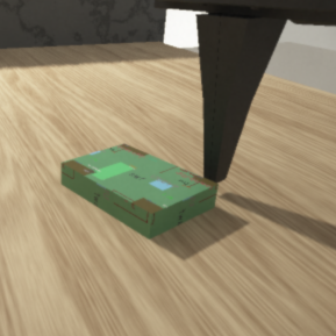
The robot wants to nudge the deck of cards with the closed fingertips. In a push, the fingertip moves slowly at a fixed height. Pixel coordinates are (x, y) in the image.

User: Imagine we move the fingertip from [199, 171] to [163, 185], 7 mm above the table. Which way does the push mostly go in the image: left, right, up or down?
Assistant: left

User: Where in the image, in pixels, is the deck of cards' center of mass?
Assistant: [134, 184]

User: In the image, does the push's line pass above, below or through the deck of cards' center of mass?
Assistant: Below it

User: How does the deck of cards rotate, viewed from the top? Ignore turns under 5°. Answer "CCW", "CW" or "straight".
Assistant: CW
